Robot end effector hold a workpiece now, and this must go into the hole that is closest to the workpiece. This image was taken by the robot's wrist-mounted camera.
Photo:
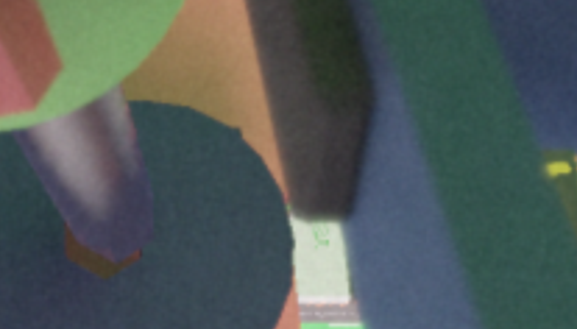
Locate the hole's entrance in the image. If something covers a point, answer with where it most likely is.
(103, 234)

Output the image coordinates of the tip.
(114, 218)

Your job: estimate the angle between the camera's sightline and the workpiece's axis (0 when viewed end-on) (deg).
9°

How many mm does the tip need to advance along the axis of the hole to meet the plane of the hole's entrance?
Hard to tell from nearly end-on: probably 5 to 23 mm. A look from the side would settle it.

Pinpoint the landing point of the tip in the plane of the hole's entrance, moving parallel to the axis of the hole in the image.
(104, 236)

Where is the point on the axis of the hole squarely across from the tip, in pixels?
(113, 216)

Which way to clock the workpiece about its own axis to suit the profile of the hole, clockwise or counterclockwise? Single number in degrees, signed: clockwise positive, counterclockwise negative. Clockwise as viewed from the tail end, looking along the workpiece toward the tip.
0

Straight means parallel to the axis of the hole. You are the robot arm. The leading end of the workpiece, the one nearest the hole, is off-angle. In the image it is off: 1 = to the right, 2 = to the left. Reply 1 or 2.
1

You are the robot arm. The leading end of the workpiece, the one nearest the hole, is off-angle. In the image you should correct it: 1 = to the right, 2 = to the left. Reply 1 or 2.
2

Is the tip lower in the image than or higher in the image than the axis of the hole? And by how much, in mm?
0 mm
